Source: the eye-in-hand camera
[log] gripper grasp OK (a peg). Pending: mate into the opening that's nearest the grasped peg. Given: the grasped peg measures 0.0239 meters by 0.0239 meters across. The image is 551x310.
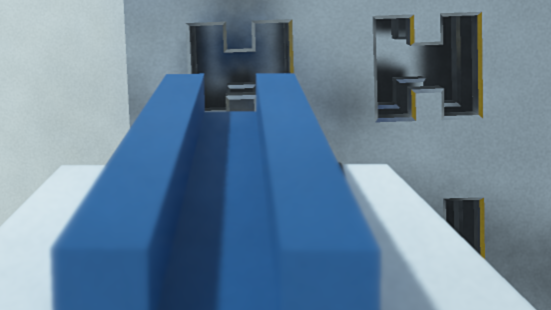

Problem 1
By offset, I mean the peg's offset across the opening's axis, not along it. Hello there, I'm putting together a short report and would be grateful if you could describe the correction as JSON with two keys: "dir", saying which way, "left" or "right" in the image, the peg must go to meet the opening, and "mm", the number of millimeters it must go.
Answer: {"dir": "right", "mm": 2}
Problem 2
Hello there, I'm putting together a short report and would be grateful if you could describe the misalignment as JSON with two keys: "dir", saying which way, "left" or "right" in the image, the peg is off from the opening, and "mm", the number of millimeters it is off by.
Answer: {"dir": "left", "mm": 2}
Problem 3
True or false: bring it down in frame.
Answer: False
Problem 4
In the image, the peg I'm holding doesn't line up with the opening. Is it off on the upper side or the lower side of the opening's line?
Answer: lower
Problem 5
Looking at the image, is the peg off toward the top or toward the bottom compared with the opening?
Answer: It's off toward the bottom of the image.
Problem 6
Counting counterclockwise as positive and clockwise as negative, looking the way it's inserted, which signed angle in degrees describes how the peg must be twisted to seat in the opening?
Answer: 1.9°
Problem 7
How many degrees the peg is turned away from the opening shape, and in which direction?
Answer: 1.9° clockwise
